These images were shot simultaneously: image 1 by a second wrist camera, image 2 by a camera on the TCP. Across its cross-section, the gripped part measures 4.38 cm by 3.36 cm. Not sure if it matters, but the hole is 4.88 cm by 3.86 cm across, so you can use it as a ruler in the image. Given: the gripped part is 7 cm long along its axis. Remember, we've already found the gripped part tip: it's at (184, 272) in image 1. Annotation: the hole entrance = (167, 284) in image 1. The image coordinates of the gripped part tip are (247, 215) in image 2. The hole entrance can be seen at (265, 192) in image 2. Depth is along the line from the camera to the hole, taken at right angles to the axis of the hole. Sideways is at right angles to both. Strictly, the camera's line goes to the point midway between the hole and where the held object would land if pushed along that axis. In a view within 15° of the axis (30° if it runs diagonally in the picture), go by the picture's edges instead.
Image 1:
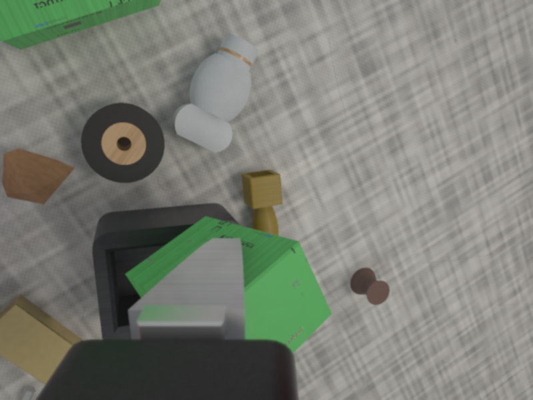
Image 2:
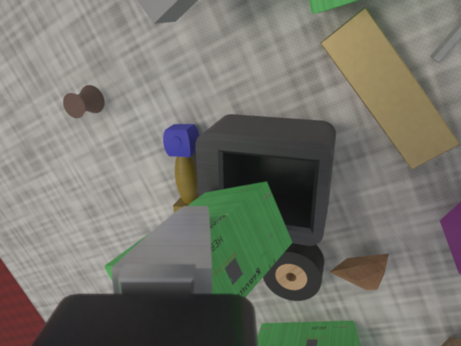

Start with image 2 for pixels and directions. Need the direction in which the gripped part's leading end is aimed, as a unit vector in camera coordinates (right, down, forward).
[0.58, -0.42, 0.70]
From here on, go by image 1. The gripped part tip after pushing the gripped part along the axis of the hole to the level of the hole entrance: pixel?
(181, 264)
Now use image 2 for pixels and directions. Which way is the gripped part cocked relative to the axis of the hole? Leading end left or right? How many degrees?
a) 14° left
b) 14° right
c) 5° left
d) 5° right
b
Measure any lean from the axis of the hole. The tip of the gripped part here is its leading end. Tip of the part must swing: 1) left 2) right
1
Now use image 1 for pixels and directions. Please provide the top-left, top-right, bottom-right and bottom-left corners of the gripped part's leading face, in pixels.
(127, 273), (204, 218), (232, 271), (163, 328)
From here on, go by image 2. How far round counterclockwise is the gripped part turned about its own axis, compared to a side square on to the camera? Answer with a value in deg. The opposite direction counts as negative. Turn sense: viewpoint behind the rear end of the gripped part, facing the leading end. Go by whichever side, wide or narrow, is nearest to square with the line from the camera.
-26
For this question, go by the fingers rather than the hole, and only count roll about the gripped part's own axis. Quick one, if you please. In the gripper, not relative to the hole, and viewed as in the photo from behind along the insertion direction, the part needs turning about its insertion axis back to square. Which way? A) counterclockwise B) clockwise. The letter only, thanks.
B
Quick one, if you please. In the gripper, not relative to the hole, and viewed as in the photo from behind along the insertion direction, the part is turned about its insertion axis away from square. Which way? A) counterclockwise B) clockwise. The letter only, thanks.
A
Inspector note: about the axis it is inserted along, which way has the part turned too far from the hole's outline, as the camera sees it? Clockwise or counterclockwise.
counterclockwise
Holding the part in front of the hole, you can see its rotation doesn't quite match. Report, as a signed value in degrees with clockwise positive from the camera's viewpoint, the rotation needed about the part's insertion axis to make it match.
+25 degrees
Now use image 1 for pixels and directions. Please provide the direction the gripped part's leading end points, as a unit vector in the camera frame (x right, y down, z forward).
[-0.58, -0.09, 0.81]
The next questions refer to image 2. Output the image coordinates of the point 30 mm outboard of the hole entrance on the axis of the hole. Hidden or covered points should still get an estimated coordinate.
(251, 220)
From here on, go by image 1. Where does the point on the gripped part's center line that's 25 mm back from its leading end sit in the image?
(209, 286)
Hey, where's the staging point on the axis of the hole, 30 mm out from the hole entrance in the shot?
(173, 313)
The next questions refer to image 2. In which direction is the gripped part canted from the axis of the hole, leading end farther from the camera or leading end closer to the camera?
closer
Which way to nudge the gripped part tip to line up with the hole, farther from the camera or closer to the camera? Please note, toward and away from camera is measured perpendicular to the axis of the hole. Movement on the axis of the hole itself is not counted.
closer
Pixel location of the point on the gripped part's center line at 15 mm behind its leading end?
(230, 230)
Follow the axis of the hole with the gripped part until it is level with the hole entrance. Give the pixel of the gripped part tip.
(252, 206)
